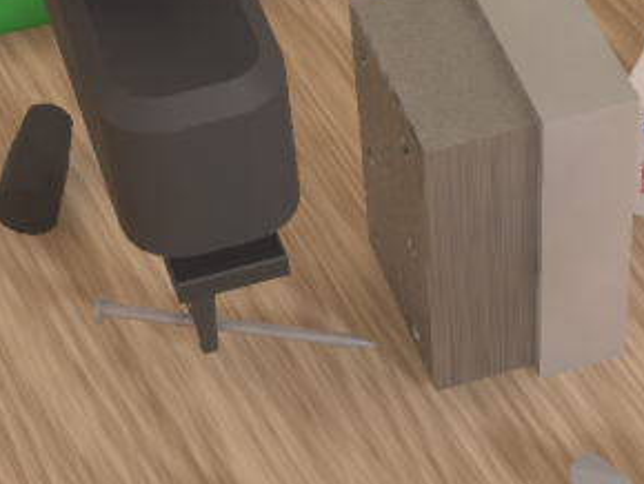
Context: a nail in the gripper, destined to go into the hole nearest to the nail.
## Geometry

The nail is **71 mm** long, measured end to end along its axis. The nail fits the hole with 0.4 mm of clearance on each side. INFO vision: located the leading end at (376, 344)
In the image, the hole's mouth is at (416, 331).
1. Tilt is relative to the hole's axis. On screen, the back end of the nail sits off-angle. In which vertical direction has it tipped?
Up
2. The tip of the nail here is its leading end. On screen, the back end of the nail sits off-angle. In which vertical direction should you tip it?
Down
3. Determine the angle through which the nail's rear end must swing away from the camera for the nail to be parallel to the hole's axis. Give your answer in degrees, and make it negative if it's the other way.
-15
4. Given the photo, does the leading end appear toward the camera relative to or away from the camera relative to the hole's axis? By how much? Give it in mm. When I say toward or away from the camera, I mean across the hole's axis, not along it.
Hard to tell from this view: probably between 6 mm toward and 8 mm away. A closer look or another angle would help.
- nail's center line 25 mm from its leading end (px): (277, 331)
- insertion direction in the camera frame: [0.94, -0.27, 0.21]
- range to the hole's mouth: 51.8 cm
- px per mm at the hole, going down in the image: 4.0
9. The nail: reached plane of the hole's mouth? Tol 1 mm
no
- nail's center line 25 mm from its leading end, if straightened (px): (280, 371)
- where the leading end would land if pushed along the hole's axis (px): (415, 333)
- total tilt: 27°
